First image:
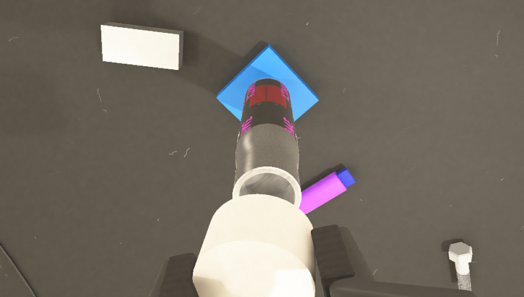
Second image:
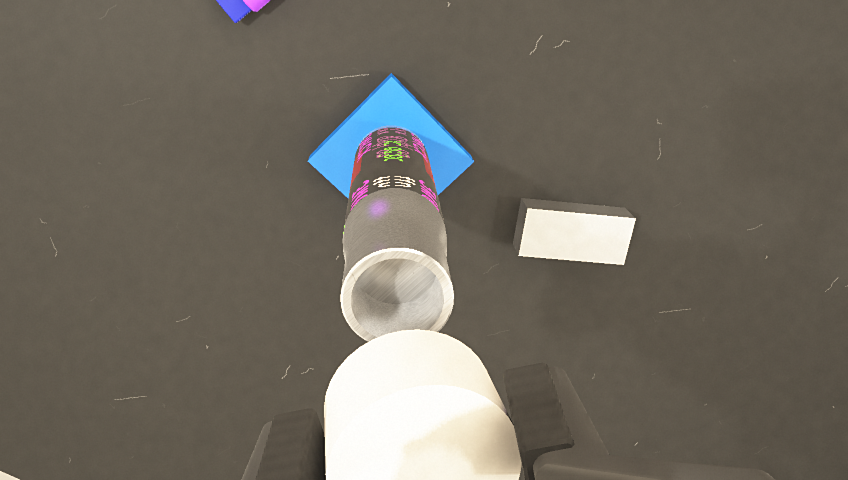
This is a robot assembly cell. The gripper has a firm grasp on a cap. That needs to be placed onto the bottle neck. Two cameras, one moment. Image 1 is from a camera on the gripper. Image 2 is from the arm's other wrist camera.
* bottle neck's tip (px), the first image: [266, 197]
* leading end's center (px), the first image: [261, 237]
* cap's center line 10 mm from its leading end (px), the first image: [257, 260]
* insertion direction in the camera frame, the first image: [0.01, -0.43, 0.90]
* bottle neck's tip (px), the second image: [397, 300]
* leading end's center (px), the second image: [409, 405]
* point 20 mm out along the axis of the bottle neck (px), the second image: [399, 346]
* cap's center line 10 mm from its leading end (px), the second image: [417, 436]
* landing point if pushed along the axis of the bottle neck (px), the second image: [404, 322]
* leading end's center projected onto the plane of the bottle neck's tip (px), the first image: [262, 184]

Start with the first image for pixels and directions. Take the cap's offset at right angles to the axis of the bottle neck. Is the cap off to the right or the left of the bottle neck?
It's off to the left.

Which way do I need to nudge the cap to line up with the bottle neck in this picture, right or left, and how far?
Right, 1.6 mm

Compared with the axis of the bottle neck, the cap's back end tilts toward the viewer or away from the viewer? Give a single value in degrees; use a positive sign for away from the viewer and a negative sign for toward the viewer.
4

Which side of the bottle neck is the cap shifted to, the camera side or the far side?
The camera side, 6.0 mm.

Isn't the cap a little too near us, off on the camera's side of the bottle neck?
Yes

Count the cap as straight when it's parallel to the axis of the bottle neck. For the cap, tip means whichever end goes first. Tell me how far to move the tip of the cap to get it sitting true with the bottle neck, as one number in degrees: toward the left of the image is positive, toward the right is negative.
6°

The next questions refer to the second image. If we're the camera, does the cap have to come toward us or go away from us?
toward us

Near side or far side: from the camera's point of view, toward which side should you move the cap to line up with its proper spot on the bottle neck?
Near side
